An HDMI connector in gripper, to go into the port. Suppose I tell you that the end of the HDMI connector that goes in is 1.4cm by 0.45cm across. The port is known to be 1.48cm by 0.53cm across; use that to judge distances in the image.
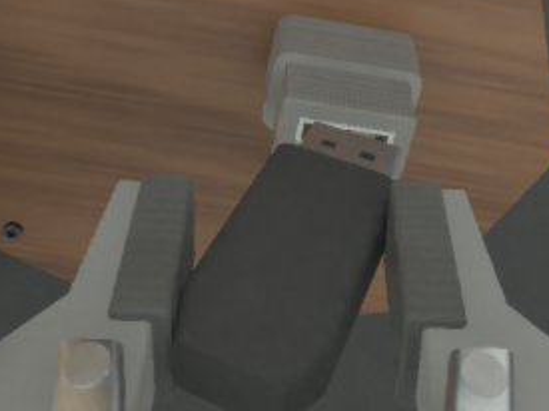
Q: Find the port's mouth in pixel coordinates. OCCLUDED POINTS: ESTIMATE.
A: (343, 141)

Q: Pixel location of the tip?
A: (356, 144)

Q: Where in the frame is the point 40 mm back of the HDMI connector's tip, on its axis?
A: (235, 367)

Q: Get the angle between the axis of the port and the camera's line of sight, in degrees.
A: 42°

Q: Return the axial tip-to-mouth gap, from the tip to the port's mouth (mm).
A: 11 mm

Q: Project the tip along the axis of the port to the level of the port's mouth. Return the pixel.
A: (353, 95)

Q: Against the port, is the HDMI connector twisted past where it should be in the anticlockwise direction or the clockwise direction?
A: anticlockwise

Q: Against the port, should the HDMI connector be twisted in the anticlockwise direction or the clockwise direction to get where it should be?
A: clockwise

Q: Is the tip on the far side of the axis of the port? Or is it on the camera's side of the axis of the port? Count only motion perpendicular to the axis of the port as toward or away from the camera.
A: camera's side

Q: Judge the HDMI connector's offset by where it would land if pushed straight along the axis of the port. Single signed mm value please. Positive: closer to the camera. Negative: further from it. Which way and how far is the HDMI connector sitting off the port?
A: 9

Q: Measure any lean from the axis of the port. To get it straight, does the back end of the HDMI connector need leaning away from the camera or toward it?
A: Away from the camera

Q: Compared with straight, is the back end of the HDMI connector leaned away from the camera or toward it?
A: Toward the camera

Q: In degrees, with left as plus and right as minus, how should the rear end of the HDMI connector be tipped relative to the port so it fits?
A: -22°

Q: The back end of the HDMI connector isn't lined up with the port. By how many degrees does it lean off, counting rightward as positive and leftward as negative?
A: -22°
